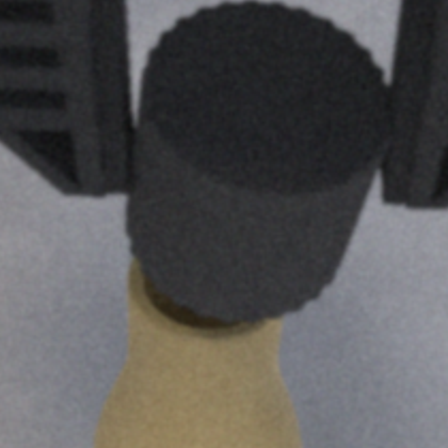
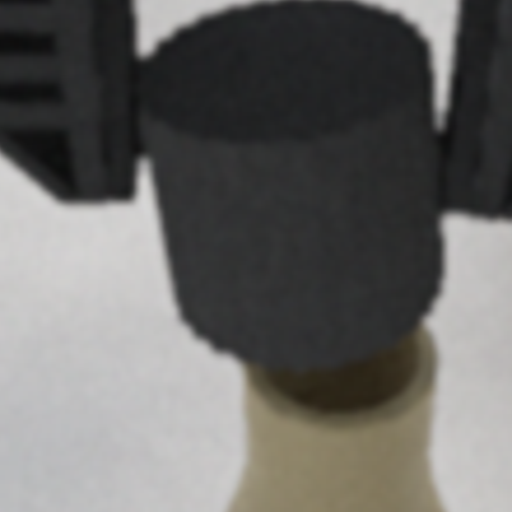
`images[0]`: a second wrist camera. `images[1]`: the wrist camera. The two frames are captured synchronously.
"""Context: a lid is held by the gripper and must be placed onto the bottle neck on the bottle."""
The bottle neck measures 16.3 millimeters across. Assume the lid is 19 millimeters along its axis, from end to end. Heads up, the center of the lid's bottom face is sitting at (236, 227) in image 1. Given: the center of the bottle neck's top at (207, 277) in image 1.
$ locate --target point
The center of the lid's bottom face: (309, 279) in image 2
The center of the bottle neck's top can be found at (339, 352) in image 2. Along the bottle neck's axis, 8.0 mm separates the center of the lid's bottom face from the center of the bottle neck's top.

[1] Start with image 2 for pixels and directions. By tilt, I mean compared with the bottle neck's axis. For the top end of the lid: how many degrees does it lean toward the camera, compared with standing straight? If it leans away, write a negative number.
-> -6°

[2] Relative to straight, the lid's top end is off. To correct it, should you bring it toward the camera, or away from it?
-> toward

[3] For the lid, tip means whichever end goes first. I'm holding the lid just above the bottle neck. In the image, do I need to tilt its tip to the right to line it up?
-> No

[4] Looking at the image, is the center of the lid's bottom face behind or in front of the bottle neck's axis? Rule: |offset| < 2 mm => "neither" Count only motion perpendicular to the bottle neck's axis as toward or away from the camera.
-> neither

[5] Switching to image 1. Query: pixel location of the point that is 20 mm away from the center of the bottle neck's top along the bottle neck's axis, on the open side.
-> (215, 133)

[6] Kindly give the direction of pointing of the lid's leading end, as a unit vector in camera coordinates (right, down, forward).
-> [-0.15, 0.51, 0.84]

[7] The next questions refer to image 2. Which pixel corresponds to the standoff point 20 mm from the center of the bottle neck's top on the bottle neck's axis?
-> (342, 162)

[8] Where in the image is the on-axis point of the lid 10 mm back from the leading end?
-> (296, 173)

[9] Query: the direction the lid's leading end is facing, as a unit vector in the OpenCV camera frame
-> [0.11, 0.76, 0.65]

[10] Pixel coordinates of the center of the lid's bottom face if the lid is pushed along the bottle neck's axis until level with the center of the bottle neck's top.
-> (309, 350)

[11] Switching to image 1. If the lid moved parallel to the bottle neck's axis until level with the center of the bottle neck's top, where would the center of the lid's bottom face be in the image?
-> (231, 280)

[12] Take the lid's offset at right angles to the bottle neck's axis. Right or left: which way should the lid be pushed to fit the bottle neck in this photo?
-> It should be pushed to the left.
